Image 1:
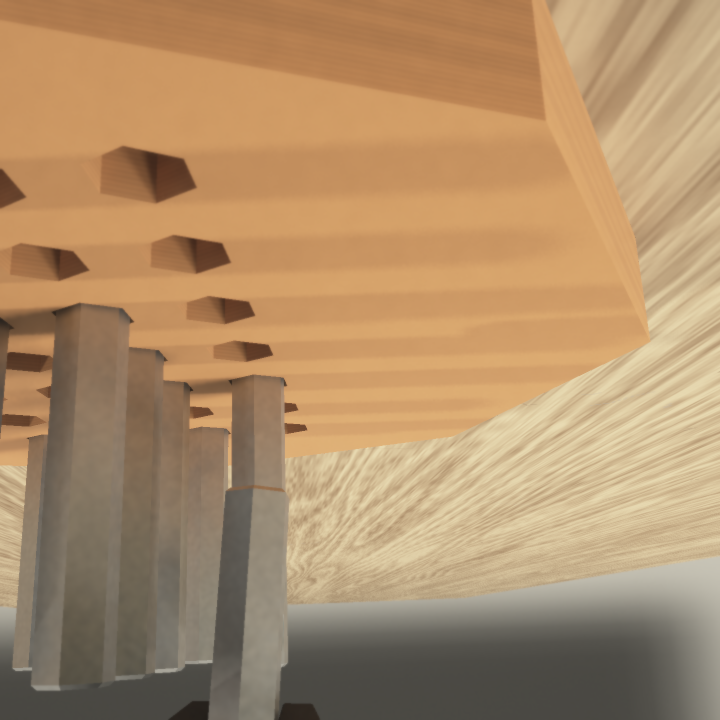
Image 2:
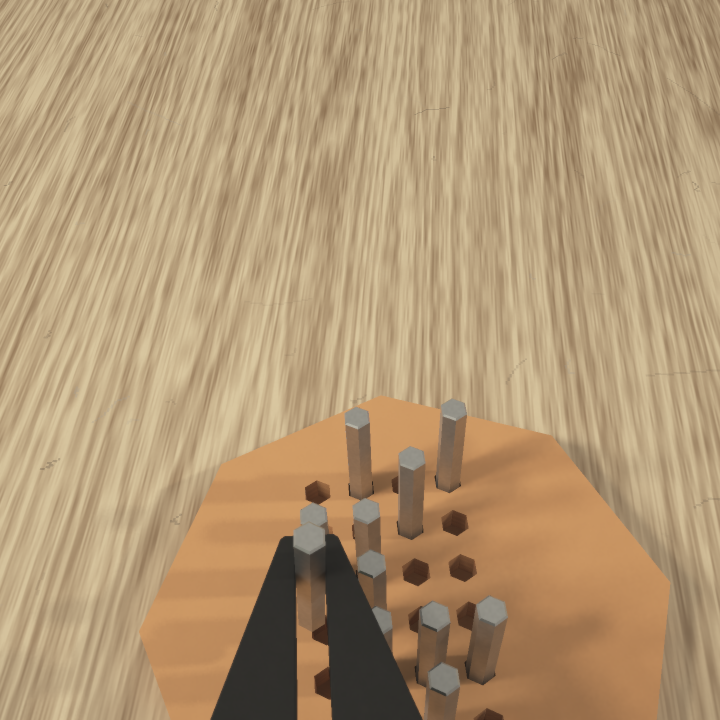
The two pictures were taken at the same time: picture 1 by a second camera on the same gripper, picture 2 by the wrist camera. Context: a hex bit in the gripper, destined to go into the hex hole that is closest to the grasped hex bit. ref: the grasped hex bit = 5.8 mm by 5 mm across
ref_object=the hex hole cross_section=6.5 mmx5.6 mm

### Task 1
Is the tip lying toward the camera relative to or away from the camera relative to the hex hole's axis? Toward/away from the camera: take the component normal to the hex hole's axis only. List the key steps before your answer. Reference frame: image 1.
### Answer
Image 1: tip at (258, 490), hex hole at (240, 351)
Image 2: tip at (311, 617), hex hole at (325, 629)
Let g be the gap along the axis, d the offset away from image 1's camera, and s the offset to the right in image 1
s ≈ 1.5 mm
In image 1 it looks 11.7 mm out along the axis: 0.95 g + 0.31 d = 11.7
In image 2 it looks 2.6 mm out along the axis: 0.39 g + 0.89 d + 0.23 s = 2.6
Solving: g = 13.4 mm, d = -3.3 mm
=> toward
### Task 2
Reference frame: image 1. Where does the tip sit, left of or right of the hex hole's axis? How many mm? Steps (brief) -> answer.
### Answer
Tip at (258, 490), hex hole at (240, 351)
Gap along the axis ≈ 13.3 mm
Pushed straight in, it lands at (257, 340)
Its miss has a component of 17.1 px right
Scale that way ≈ 11.22 px/mm
Offset = 17.1 / 11.22 = 1.5 mm
=> right, 1.5 mm
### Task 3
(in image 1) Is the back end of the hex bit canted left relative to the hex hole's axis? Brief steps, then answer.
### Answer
Tip at (258, 490)
10 mm back along its center line: (250, 615)
If it were straight, that would be at (258, 615)
The difference has a component of 8.5 px left
At about 12.59 px/mm, that's 8.5 / 12.59 = 0.7 mm
Its back end leans asin(0.7 / 10) = 4° that way, so its tip points right
=> yes
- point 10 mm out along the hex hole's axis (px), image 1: (240, 459)
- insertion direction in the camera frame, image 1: [-0.04, -0.95, 0.29]
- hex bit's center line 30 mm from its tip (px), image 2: (309, 549)
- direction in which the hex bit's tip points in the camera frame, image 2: [-0.03, 0.60, 0.80]
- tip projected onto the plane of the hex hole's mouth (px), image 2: (316, 644)
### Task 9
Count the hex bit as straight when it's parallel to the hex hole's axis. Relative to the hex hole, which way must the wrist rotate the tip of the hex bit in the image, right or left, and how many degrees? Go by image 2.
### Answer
Right, 3 degrees
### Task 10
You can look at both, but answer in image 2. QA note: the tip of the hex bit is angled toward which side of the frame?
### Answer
Left
